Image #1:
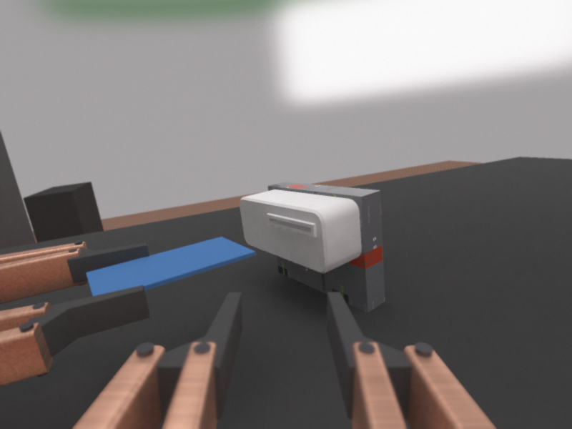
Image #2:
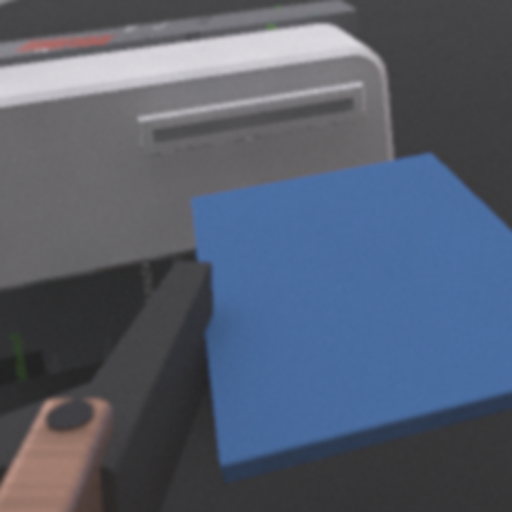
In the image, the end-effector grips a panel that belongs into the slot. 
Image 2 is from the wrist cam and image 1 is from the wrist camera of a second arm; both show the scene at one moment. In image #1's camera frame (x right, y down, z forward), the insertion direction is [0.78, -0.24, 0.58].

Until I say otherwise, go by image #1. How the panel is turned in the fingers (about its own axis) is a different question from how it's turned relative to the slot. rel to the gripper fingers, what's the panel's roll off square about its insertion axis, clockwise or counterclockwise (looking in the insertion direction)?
counterclockwise

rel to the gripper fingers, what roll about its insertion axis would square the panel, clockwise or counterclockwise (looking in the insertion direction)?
clockwise

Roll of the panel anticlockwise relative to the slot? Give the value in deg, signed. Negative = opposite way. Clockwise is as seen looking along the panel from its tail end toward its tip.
1

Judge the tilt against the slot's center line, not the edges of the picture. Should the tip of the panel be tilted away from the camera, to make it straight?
Yes

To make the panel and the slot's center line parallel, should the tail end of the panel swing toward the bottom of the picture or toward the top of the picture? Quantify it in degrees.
2° down

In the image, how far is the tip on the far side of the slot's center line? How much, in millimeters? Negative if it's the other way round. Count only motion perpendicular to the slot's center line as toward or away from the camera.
-3.8
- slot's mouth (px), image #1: [288, 224]
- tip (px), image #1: [237, 245]
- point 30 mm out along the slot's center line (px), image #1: [255, 235]
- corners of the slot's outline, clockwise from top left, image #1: [269, 217], [310, 228], [311, 232], [269, 222]
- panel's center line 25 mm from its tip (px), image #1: [201, 255]
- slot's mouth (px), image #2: [256, 119]
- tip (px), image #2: [315, 180]
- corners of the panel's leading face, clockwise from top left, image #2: [191, 197], [430, 153], [432, 164], [192, 209]
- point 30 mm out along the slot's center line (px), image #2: [278, 155]
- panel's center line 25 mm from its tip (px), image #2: [339, 224]
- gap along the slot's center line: 47.5 mm
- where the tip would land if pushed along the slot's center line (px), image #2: [274, 119]
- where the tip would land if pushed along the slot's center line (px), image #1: [292, 226]
